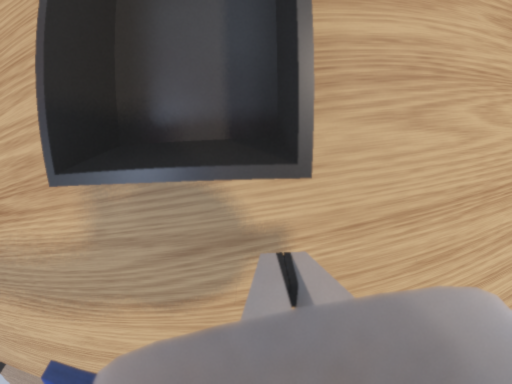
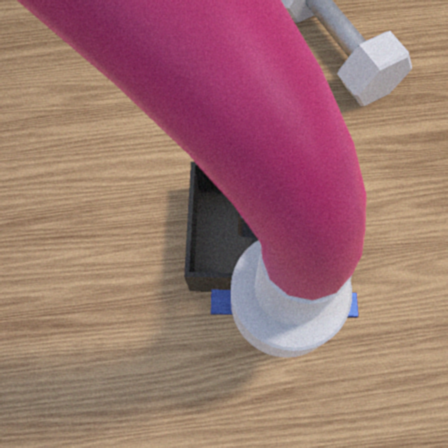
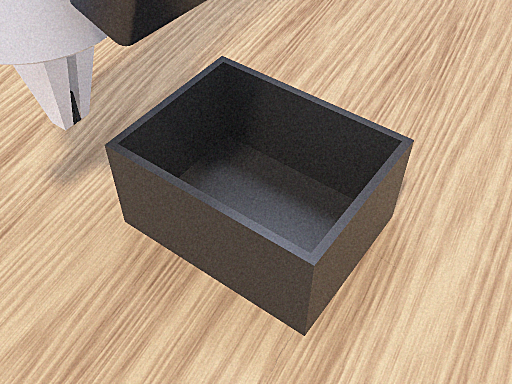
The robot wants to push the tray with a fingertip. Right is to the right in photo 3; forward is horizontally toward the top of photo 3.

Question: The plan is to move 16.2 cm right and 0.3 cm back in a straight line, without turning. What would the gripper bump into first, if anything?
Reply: The tray
